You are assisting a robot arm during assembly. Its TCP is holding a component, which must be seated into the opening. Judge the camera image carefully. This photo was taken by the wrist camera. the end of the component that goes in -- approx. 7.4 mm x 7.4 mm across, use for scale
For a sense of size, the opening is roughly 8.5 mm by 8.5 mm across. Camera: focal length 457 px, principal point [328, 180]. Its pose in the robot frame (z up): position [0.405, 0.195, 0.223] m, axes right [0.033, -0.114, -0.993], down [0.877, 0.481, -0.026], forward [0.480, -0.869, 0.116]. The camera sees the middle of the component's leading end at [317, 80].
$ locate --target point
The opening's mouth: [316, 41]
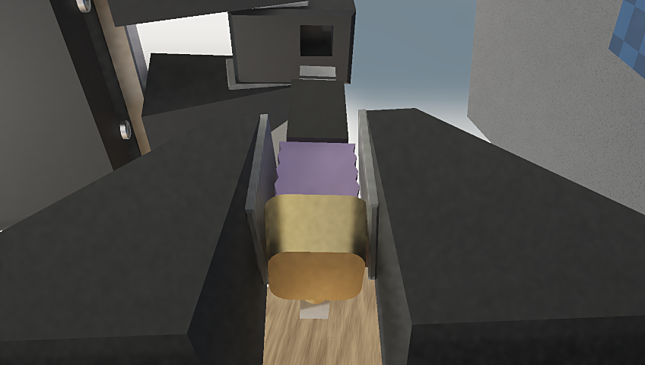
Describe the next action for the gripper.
Swing the component's back end 2.1° right, pivoting on its tip. Shift the component 0.5 mm right and 1.8 mm farther from the camera. Then guide it straight in.
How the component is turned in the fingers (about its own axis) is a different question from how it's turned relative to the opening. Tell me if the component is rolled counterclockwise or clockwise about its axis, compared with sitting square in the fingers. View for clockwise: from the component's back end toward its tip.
clockwise
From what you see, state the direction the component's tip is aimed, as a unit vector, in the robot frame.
[-0.22, -0.97, 0.12]
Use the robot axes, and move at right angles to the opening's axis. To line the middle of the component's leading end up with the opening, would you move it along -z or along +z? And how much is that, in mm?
0.5 mm -z
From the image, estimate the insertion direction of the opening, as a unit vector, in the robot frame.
[-0.24, -0.96, 0.16]
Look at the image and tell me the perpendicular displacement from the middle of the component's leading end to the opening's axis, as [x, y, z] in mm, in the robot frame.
[1.8, -0.5, -0.5]
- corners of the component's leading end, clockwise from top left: [300, 64], [335, 66], [333, 96], [300, 95]
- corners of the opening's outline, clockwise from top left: [300, 25], [333, 25], [332, 56], [300, 56]
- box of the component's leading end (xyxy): [300, 64, 335, 96]
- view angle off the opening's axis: 25.7°
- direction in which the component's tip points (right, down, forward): [-0.02, -0.66, 0.75]
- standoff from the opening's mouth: 23.0 mm
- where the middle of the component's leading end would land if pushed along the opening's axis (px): [314, 34]
